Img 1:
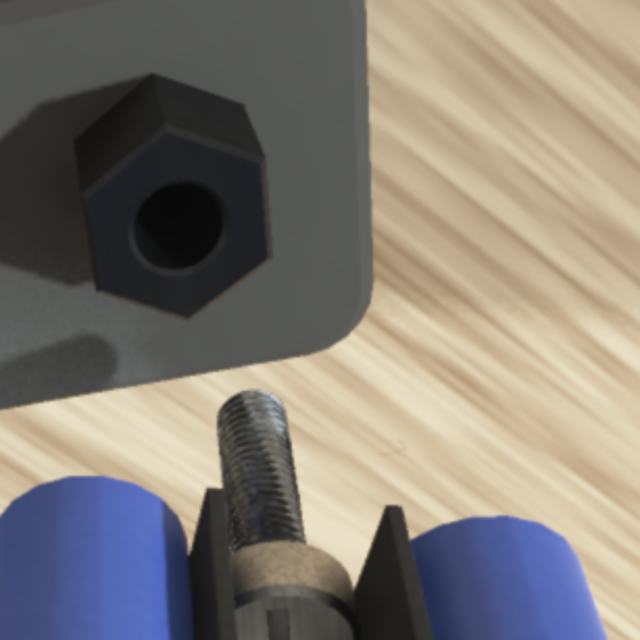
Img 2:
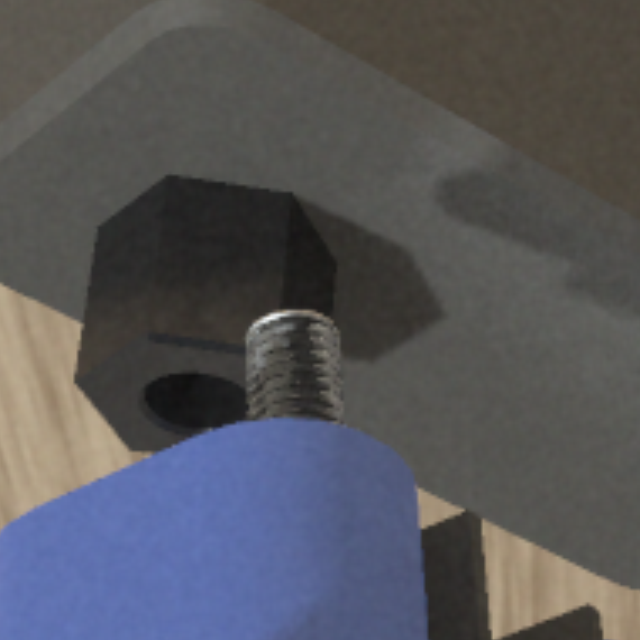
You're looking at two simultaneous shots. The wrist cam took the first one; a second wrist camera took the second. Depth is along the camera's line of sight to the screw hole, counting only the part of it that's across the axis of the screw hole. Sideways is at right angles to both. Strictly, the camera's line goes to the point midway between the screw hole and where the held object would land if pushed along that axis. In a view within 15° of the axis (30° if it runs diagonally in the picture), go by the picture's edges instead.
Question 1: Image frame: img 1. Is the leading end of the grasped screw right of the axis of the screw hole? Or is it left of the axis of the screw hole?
right
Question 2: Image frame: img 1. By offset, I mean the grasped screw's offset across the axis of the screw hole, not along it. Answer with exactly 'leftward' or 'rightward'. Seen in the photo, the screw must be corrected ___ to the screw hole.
leftward
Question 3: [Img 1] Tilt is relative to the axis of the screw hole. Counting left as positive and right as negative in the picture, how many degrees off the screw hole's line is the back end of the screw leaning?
5°
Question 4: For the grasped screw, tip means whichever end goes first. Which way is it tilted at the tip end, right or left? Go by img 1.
right
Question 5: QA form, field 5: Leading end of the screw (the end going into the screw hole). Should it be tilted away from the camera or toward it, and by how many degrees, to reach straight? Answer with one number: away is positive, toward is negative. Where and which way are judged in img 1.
5°
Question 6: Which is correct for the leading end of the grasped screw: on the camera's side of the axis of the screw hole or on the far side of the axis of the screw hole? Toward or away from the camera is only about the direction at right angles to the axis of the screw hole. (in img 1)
far side
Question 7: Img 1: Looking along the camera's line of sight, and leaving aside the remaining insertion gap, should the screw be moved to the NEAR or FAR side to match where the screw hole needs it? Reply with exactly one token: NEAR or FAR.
NEAR
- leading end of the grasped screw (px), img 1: [251, 416]
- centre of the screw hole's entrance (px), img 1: [178, 229]
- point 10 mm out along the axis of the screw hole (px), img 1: [194, 291]
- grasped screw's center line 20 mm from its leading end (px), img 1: [274, 607]
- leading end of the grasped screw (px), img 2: [292, 335]
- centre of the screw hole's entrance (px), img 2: [197, 406]
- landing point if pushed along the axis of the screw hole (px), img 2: [297, 282]
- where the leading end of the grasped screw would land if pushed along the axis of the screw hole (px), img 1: [244, 394]
